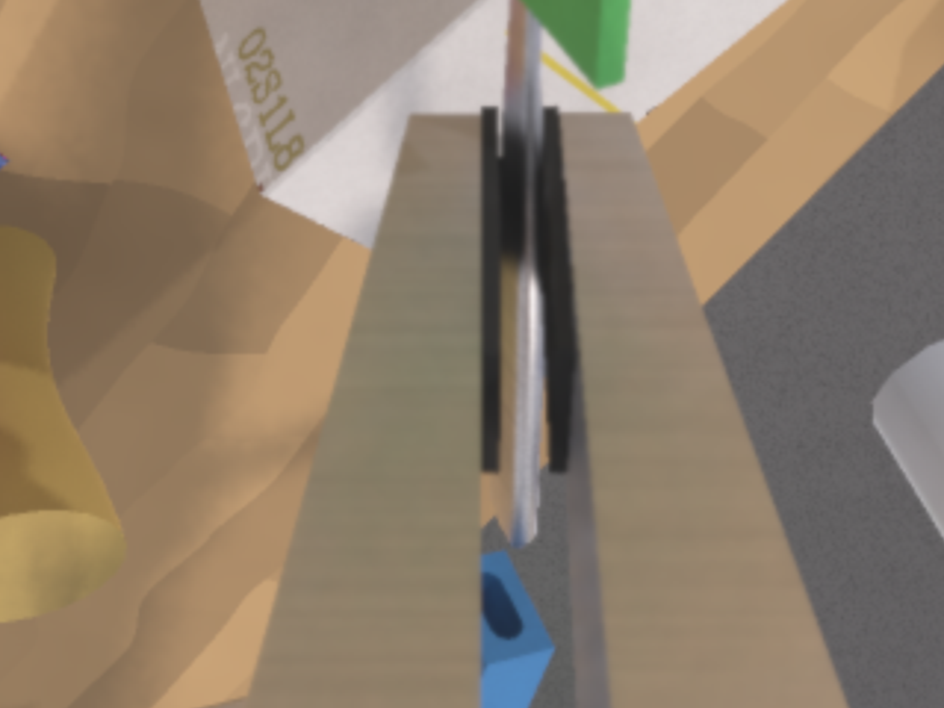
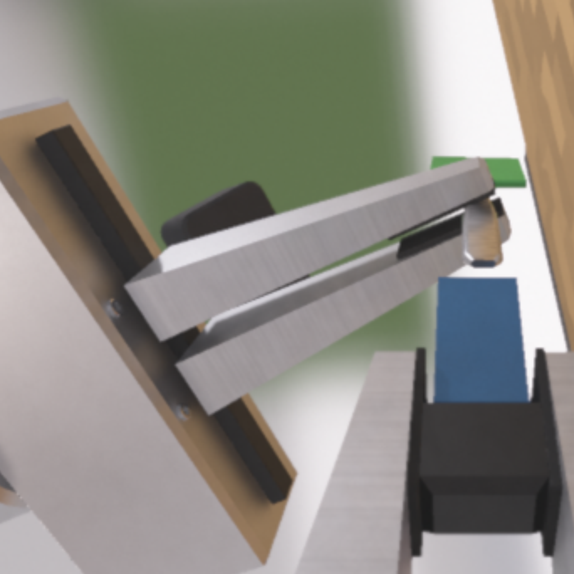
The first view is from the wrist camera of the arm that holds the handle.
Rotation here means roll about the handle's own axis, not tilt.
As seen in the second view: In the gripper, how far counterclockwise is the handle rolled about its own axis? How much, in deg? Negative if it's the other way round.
-24.4
